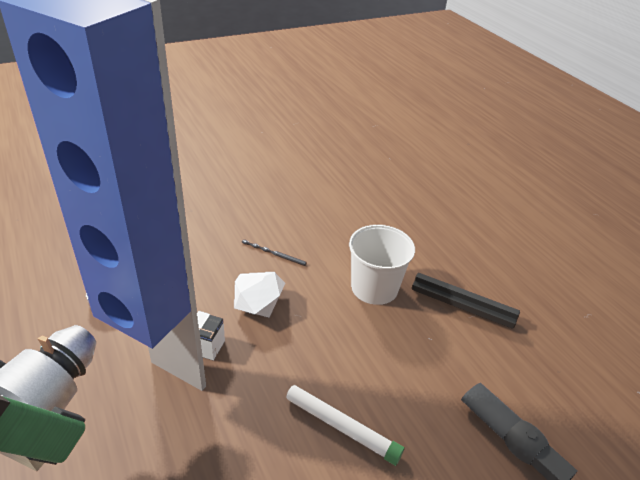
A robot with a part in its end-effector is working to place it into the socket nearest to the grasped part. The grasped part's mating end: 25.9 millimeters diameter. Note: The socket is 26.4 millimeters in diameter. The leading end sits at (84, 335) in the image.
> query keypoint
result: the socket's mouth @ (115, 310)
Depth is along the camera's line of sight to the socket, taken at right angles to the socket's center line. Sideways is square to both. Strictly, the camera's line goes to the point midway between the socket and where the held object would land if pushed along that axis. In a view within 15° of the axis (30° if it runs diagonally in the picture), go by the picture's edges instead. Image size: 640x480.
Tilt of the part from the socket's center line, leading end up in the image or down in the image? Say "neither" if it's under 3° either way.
up

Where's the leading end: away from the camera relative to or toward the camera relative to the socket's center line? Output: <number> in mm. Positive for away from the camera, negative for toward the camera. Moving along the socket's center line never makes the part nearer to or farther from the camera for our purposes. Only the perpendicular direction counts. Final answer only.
17

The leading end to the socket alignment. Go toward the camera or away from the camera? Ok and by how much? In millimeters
17 mm toward

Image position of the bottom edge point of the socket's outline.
(131, 327)

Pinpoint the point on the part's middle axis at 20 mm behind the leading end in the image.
(59, 362)

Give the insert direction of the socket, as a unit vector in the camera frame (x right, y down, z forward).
[0.49, -0.54, 0.68]

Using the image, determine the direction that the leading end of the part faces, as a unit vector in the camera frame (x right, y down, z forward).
[0.40, -0.61, 0.69]

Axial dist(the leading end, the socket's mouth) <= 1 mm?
no

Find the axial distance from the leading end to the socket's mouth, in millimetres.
16

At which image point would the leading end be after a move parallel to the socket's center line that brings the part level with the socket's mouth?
(105, 317)

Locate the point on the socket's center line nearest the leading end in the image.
(93, 328)
